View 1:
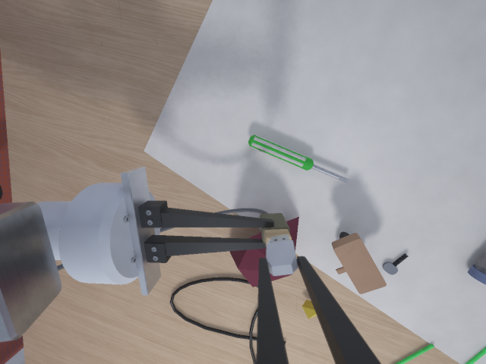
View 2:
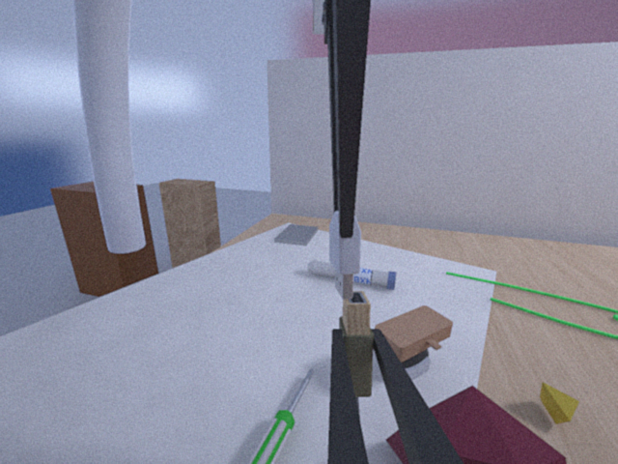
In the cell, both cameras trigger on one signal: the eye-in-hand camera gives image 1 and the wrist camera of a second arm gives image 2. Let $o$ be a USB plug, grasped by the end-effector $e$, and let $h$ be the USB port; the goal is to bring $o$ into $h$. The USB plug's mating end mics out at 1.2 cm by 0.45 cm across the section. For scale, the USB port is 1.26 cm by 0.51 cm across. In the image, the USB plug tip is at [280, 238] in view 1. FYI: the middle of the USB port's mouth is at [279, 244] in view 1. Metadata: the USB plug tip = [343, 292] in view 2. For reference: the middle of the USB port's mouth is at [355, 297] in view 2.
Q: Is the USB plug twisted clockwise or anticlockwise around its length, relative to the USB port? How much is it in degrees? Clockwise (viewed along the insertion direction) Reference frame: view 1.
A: Anticlockwise, 11°
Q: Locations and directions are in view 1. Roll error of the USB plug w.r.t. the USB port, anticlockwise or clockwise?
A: Anticlockwise
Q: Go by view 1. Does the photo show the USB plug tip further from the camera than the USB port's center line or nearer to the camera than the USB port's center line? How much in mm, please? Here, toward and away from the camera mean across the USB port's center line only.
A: Nearer, 5.1 mm
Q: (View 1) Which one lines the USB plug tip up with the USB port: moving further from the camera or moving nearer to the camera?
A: Further
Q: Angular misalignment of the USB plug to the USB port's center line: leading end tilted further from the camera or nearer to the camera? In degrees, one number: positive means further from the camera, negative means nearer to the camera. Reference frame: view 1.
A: 3
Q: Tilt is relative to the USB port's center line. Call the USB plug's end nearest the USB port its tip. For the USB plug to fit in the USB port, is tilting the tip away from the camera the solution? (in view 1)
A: No
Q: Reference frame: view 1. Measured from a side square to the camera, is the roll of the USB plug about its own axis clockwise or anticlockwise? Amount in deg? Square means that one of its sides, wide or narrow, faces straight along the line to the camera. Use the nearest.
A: Anticlockwise, 7°
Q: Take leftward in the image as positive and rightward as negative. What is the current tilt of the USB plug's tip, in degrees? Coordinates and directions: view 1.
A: -7°
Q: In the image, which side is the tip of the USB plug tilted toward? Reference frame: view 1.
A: Right
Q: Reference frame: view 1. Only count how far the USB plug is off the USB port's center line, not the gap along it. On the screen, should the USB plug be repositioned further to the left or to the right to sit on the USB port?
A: It should be repositioned further to the left.
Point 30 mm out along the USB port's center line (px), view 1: [288, 271]
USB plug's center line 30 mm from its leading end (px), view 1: [281, 264]
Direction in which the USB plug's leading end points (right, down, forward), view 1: [0.12, -0.24, 0.96]
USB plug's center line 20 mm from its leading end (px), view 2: [344, 249]
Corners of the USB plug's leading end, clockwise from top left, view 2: [334, 287], [344, 286], [352, 298], [342, 300]
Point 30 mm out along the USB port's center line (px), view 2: [357, 229]
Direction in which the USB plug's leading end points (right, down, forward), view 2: [0.02, 0.96, 0.27]
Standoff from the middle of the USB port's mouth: 1.9 mm
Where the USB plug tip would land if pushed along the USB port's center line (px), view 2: [343, 297]
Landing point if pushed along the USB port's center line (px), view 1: [279, 237]
